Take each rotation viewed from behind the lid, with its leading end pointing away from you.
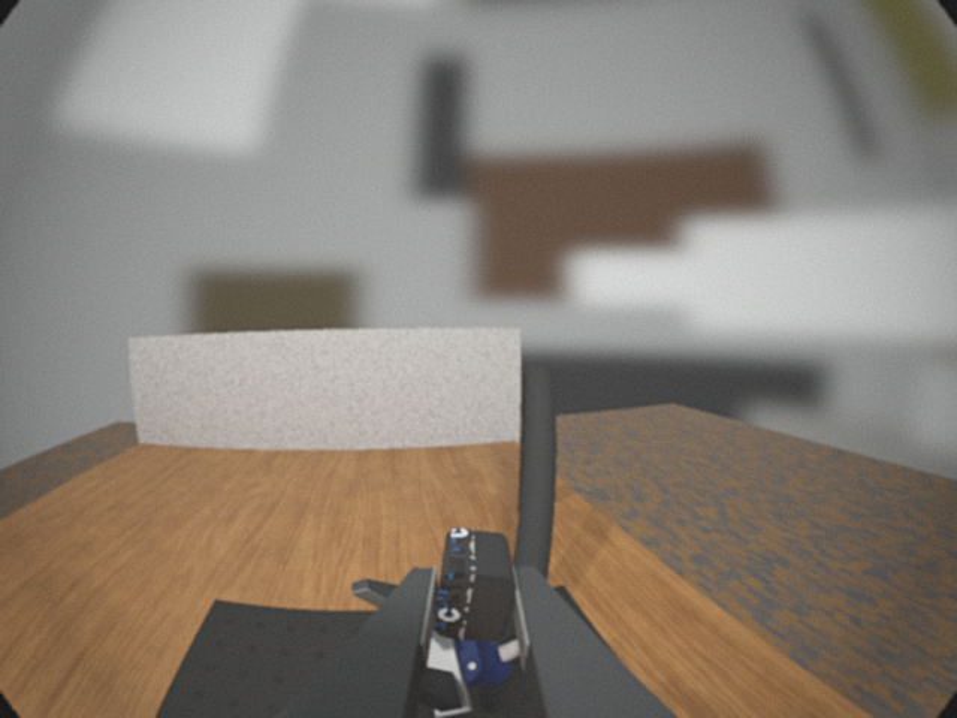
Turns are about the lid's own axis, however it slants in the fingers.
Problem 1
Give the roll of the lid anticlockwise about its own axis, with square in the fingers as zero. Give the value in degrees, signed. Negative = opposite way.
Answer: -7.9
